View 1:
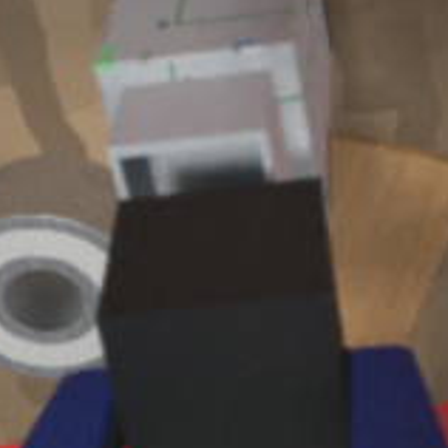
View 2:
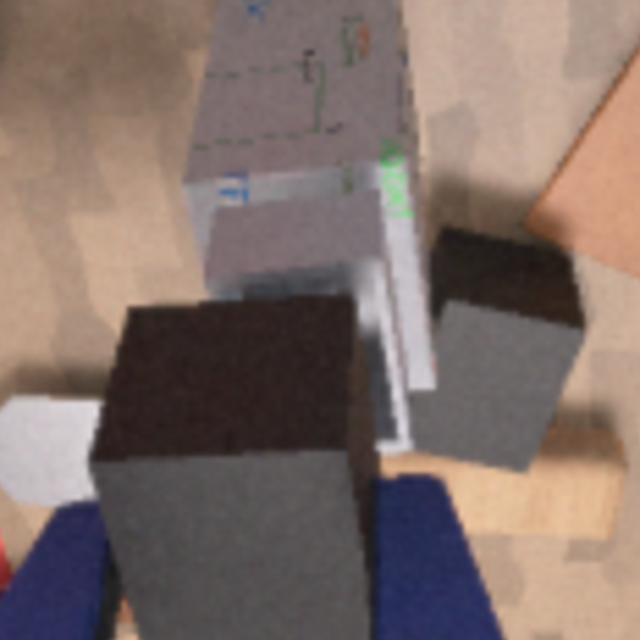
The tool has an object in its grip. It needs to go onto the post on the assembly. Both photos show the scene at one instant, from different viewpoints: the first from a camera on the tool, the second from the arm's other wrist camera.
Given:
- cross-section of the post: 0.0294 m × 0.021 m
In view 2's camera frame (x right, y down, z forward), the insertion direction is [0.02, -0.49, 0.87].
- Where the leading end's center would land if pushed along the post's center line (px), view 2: [269, 352]
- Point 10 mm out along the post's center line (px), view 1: [199, 278]
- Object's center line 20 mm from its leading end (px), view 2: [245, 552]
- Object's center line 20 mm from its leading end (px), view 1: [235, 406]
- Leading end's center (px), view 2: [264, 411]
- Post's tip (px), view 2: [310, 367]
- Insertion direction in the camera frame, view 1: [0.02, -0.49, 0.87]
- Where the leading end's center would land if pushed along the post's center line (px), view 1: [244, 242]
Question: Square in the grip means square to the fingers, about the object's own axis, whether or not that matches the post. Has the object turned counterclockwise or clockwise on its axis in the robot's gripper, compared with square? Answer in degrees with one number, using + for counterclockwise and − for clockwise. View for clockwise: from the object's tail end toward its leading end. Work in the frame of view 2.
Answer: 0
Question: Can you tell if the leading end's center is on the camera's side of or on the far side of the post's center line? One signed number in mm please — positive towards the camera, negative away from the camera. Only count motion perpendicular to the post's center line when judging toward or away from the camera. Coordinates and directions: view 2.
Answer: 2
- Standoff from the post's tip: 11 mm
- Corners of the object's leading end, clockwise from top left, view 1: [118, 198], [321, 174], [350, 385], [165, 406]
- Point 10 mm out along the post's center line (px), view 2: [308, 424]
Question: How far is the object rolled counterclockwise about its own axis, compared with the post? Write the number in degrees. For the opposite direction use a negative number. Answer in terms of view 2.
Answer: -1
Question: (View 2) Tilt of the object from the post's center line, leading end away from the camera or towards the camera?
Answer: Towards
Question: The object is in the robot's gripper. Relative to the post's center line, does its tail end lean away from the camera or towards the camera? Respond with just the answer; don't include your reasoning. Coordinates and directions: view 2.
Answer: Away
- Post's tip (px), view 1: [206, 229]
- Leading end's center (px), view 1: [239, 295]
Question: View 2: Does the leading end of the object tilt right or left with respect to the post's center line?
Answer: Right
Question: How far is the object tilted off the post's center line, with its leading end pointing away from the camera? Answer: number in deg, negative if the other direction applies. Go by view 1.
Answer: 4
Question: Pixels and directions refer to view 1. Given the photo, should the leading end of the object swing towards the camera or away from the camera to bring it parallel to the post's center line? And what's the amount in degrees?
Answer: Towards, 4°
